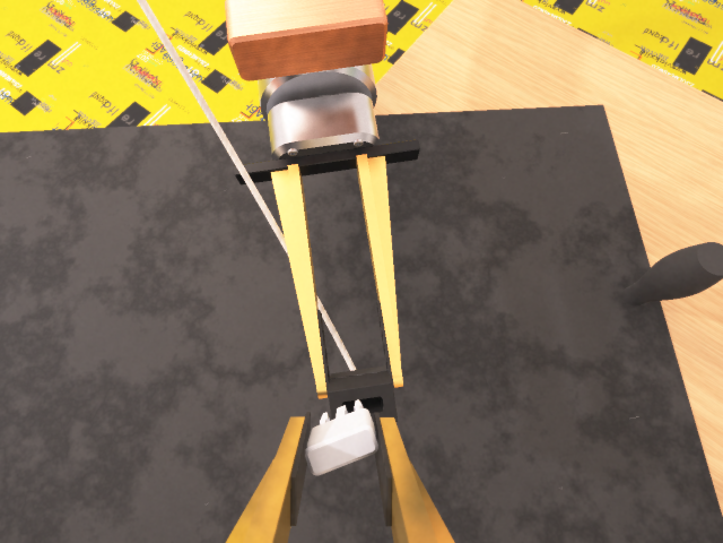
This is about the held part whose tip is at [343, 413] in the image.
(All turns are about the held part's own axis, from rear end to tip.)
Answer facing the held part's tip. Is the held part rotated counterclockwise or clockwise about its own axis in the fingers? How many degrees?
21.5° clockwise
